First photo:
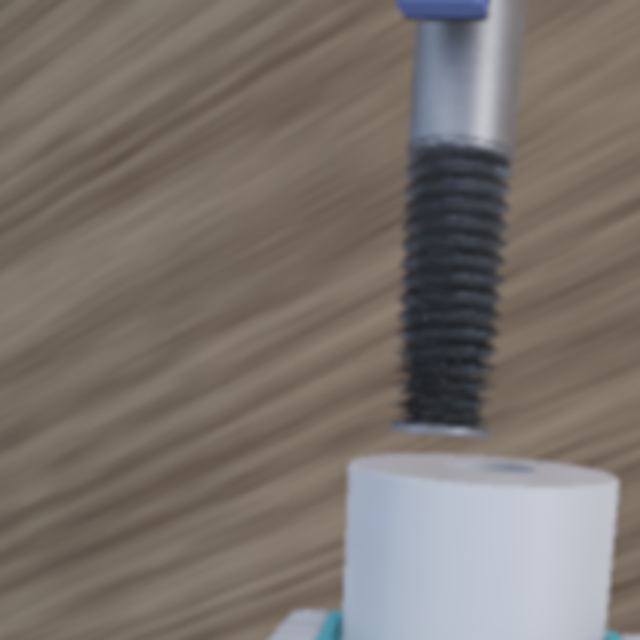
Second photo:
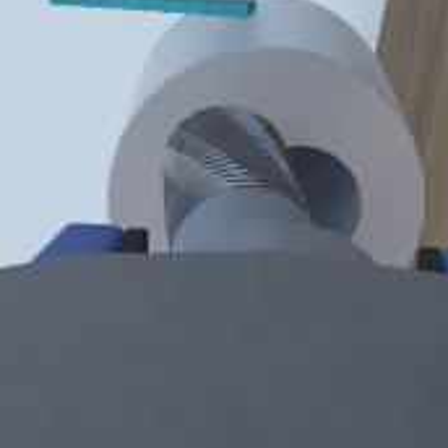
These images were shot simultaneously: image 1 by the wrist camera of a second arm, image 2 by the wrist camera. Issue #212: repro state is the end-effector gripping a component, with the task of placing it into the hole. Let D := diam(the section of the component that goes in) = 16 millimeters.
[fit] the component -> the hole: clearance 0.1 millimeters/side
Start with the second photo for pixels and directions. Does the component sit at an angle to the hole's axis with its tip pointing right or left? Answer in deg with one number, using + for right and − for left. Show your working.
Tip at [225, 163]
30 mm back along its center line: [241, 231]
If it were straight, that would be at [222, 229]
The difference has a component of 18.2 px right
At about 9.37 px/mm, that's 18.2 / 9.37 = 1.9 mm
Its back end leans asin(1.9 / 30) = 4° that way, so its tip points left
Answer: -4

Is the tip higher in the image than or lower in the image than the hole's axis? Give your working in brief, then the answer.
Tip at [225, 163], hole at [300, 205]
Gap along the axis ≈ 5.3 mm
Pushed straight in, it lands at [225, 154]
Its miss has a component of 55.0 px up in the image
Scale that way ≈ 7.4 px/mm
Offset = 55.0 / 7.4 = 7.4 mm
Answer: higher
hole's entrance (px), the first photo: [486, 466]
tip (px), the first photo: [440, 434]
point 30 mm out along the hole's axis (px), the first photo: [499, 273]
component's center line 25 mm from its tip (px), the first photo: [452, 263]
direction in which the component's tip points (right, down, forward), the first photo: [-0.07, 0.99, 0.10]
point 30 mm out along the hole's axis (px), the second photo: [309, 274]
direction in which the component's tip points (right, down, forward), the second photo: [-0.25, -0.29, 0.92]
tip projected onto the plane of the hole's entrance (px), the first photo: [438, 469]
